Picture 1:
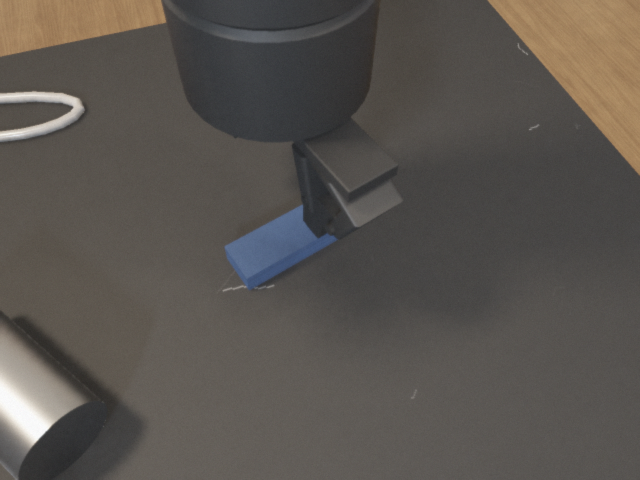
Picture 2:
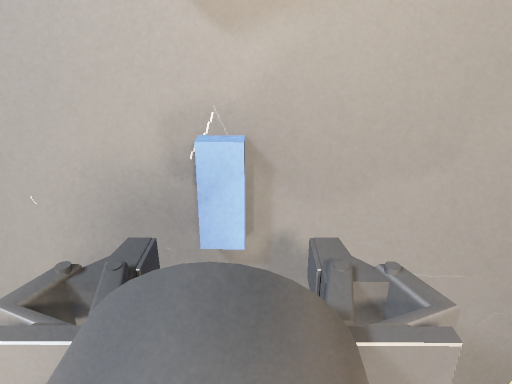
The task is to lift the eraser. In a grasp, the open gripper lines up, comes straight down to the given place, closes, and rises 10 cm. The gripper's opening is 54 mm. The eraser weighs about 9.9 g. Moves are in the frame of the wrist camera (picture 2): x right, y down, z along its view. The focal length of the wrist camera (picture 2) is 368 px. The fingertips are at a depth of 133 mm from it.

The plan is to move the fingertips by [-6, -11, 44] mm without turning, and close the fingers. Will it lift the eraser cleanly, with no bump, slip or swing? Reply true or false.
true

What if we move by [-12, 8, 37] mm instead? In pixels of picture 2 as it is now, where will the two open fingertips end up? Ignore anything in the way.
[155, 261] and [271, 261]

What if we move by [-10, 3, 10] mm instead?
[141, 260] and [279, 260]
